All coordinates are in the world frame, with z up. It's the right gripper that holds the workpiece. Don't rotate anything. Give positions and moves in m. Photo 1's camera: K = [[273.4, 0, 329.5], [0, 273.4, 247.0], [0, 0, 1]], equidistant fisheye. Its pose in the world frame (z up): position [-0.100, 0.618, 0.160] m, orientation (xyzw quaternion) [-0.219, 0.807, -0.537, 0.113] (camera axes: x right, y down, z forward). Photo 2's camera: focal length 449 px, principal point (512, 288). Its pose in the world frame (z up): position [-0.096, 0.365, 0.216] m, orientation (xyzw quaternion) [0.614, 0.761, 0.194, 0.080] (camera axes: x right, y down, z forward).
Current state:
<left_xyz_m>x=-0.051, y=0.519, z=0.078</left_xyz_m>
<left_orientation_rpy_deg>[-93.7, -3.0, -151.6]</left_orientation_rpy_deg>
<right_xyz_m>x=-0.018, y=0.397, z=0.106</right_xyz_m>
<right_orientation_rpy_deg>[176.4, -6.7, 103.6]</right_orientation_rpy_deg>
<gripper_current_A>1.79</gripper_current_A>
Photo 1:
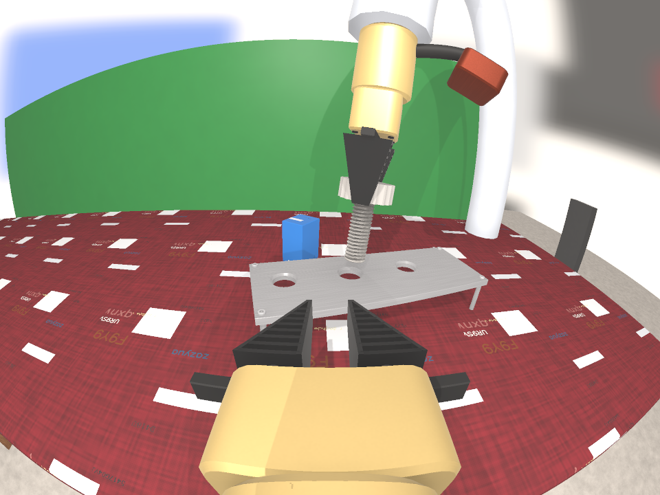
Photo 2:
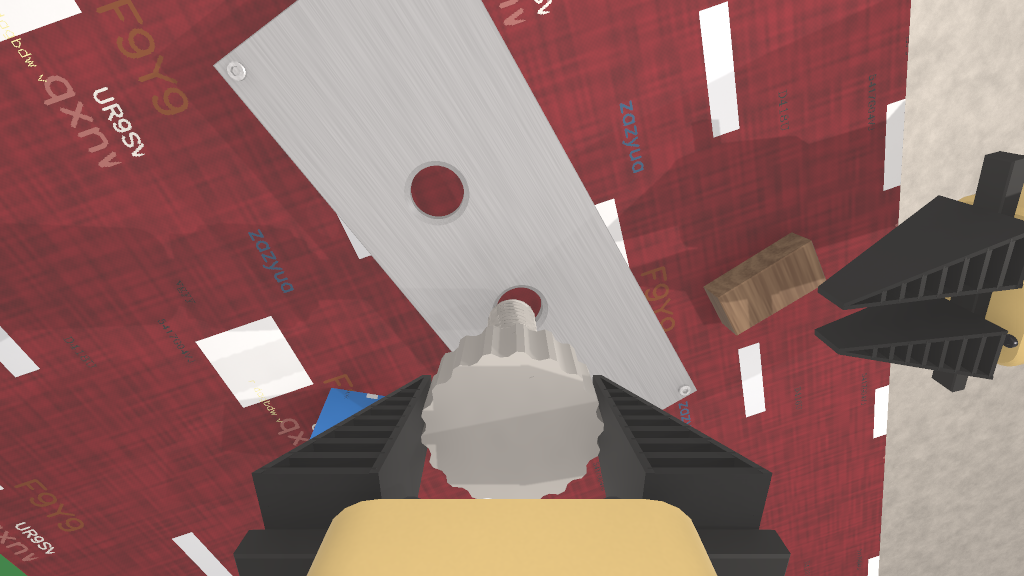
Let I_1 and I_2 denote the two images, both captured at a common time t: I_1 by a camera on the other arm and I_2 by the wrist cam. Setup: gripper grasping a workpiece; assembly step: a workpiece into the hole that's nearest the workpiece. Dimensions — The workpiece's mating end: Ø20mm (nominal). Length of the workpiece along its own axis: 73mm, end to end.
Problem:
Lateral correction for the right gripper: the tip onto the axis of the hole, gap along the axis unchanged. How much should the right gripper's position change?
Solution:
x=0.001, y=0.005, z=0.000

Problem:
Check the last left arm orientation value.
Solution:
[-93.7, -3.0, -151.6]
